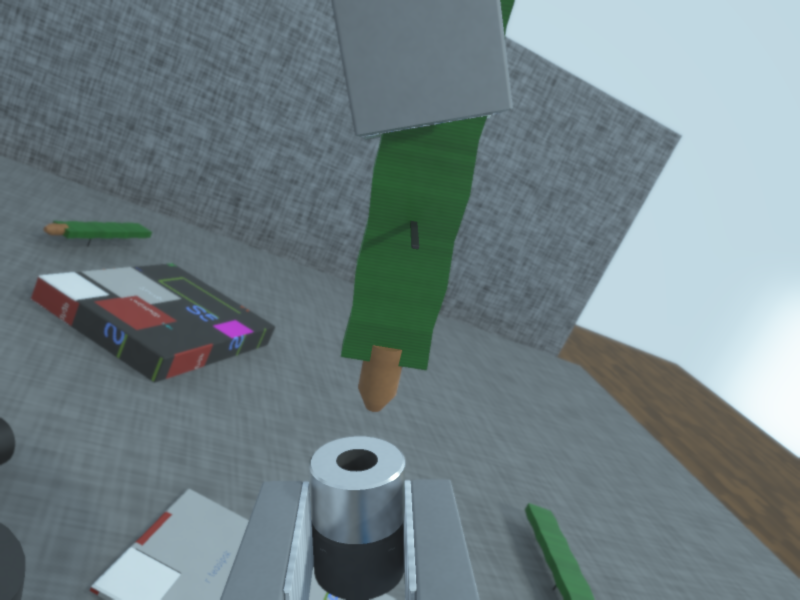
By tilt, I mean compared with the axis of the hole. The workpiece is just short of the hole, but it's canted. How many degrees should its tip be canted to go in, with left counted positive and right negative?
-10.2°
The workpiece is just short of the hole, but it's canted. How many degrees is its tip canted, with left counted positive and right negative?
+10.2°
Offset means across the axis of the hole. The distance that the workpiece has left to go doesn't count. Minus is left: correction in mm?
-3.0 mm
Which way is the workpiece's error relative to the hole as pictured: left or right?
Right
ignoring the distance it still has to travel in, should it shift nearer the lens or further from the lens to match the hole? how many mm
further from the lens, 2.4 mm
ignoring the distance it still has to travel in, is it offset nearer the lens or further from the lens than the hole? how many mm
nearer the lens, 2.4 mm
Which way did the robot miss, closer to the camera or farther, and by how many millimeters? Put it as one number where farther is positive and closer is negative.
-2.4 mm
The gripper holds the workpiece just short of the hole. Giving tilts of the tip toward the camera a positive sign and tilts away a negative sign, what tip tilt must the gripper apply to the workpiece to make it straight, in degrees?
+8.7°
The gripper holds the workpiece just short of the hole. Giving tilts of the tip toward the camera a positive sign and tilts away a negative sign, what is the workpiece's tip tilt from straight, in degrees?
-8.7°
